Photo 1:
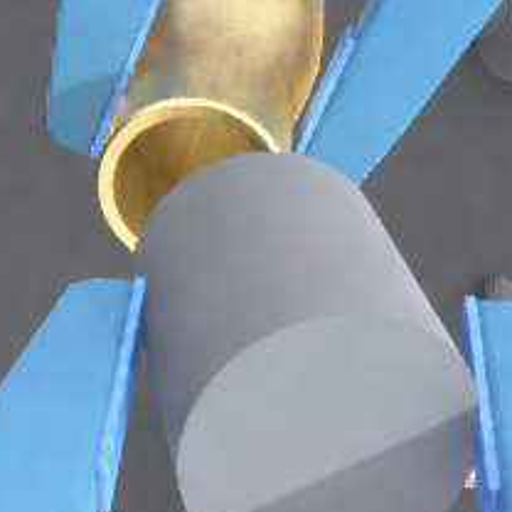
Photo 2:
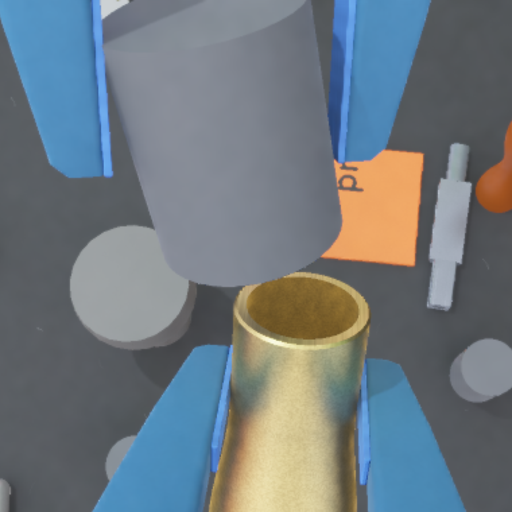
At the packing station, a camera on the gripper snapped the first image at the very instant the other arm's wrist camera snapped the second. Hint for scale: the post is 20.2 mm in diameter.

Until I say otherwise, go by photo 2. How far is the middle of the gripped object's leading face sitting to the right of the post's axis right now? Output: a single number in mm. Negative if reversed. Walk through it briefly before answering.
Leading end at (252, 233), post at (302, 306)
Gap along the axis ≈ 11.5 mm
Pushed straight on, it lands at (249, 302)
Its miss has a component of 53.9 px to the left
Scale that way ≈ 6.85 px/mm
Offset = 53.9 / 6.85 = 7.9 mm
Answer: -7.9
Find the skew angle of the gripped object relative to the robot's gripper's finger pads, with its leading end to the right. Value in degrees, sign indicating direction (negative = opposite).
14
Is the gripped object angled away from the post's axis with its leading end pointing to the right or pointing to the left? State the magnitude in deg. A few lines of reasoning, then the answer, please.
Leading end at (252, 233)
30 mm back along its center line: (202, 13)
If it were straight, that would be at (263, 5)
The difference has a component of 60.1 px to the left
At about 8.67 px/mm, that's 60.1 / 8.67 = 6.9 mm
Its rear end leans asin(6.9 / 30) = 13° that way, so its leading end points to the right
Answer: 13° right
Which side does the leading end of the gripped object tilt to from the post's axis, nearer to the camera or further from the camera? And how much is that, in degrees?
5° further
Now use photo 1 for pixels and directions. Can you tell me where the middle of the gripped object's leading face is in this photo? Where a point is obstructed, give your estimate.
(257, 267)
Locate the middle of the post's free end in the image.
(191, 190)
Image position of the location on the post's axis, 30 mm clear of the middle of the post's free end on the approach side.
(160, 341)
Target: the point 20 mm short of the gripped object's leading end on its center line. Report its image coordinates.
(303, 378)
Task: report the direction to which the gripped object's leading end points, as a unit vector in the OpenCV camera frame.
[-0.24, -0.43, 0.87]
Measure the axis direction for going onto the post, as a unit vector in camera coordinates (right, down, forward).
[0.00, -0.43, 0.90]
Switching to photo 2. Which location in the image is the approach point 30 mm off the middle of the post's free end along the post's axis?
(321, 106)
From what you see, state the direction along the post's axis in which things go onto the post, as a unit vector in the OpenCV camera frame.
[-0.07, 0.82, 0.56]
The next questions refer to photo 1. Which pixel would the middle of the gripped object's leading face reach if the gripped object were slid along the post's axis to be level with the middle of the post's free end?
(263, 214)
